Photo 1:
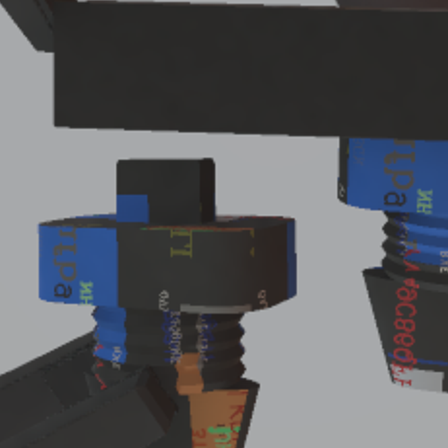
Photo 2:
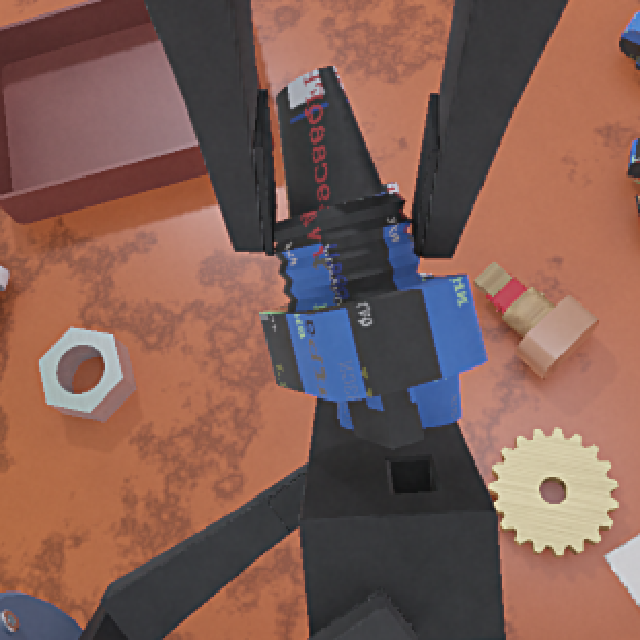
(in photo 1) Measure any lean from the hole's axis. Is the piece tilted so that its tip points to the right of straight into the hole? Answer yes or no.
no

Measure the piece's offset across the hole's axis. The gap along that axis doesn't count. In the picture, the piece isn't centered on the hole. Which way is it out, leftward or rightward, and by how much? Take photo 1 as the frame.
Leftward, 3.6 mm

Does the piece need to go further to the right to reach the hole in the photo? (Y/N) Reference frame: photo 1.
Y

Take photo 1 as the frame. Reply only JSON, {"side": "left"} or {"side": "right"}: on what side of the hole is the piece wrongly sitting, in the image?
{"side": "left"}

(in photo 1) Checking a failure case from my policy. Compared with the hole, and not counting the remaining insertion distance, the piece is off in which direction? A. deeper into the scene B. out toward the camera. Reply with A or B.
B

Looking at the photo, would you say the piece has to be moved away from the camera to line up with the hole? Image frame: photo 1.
Yes

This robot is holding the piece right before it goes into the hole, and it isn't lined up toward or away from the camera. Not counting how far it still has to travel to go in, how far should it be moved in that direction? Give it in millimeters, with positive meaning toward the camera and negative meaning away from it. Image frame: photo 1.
-2.7 mm

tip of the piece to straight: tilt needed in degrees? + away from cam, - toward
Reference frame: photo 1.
-9°
